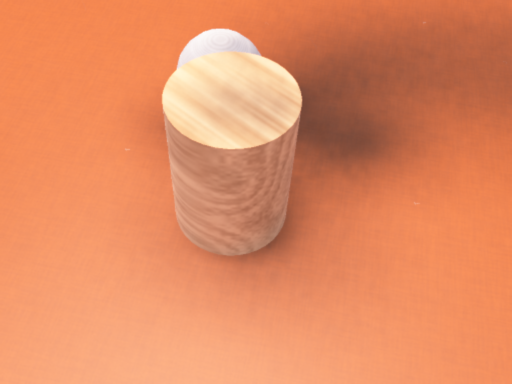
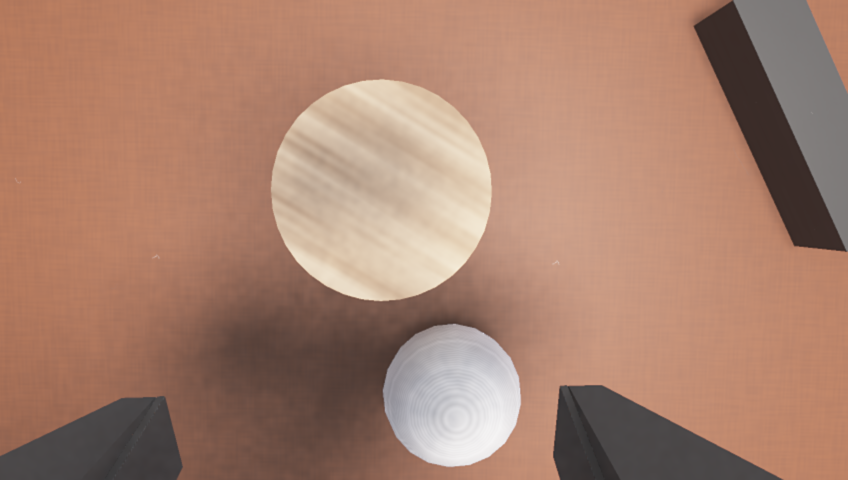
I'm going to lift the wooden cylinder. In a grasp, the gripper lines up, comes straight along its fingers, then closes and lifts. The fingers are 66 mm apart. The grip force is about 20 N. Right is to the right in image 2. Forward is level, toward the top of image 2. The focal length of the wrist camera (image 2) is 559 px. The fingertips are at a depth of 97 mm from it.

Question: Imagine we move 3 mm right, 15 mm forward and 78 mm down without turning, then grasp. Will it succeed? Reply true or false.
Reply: false

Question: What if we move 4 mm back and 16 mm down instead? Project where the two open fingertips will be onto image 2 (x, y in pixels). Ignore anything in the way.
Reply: [210, 420] and [535, 411]

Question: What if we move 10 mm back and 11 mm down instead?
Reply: [200, 461] and [541, 452]
